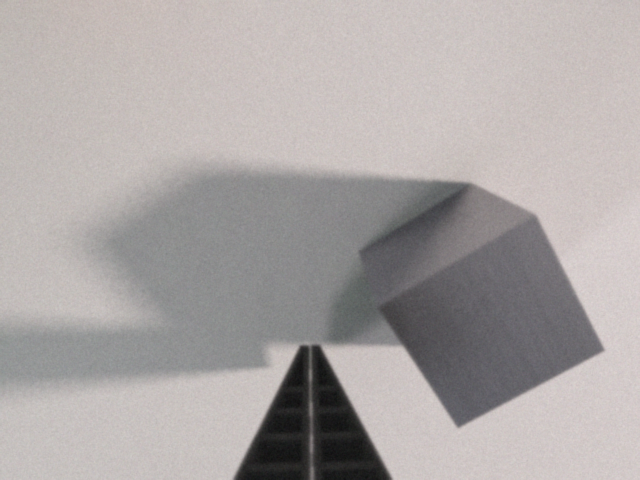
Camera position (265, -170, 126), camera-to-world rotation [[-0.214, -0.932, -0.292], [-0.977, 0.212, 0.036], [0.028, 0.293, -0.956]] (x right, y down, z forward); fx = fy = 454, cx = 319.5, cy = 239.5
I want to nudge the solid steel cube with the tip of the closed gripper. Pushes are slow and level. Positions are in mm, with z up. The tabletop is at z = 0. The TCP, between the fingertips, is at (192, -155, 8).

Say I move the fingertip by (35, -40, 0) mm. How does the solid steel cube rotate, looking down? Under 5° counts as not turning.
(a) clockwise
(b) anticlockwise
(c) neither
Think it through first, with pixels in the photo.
The push goes from (310, 363) to (426, 223).
In the photo, it goes mostly up.
The center of mass is at (465, 294). Projected to the push's height, it's at (452, 279).
The push's line passes left of the center of mass.
Pushing up, left of the center of mass, turns it clockwise.
Answer: a

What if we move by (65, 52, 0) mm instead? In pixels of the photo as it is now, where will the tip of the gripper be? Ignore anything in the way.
(59, 191)
